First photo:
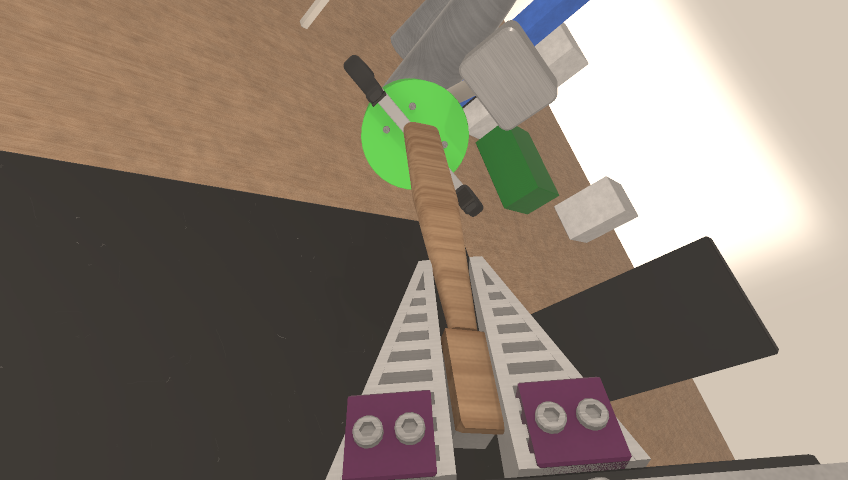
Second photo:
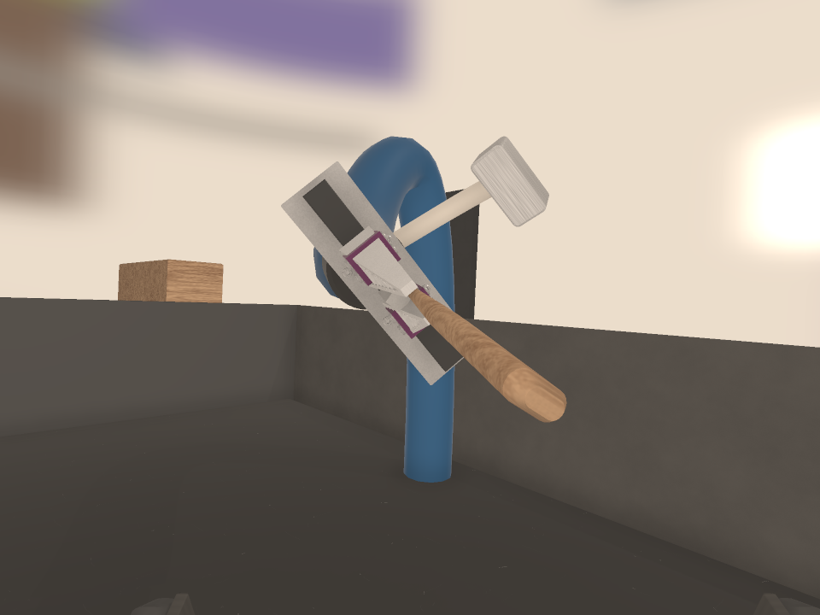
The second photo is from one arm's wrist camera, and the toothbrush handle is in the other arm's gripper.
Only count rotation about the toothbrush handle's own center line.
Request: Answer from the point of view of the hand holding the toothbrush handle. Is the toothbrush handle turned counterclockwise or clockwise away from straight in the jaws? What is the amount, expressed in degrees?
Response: clockwise, 17°

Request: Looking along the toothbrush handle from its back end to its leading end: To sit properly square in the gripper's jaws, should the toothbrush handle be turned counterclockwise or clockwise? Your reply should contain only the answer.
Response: counterclockwise

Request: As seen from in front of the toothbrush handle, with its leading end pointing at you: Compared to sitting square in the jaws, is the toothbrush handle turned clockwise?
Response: no

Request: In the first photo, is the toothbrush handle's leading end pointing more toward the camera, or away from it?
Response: away

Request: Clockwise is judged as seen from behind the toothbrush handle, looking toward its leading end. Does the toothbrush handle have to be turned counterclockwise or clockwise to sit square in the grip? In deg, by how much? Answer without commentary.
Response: counterclockwise, 17°
